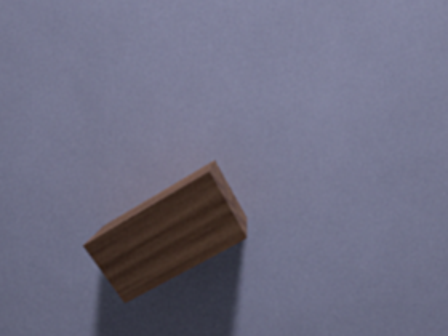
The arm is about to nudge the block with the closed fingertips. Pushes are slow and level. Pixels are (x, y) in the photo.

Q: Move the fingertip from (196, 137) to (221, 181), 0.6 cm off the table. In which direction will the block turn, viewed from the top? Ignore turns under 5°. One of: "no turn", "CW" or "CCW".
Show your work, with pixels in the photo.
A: In the photo, it goes mostly down.
The center of mass is at (170, 231). Projected to the push's height, it's at (174, 223).
The push's line passes right of the center of mass.
Pushing down, right of the center of mass, turns it clockwise.
Answer: CW
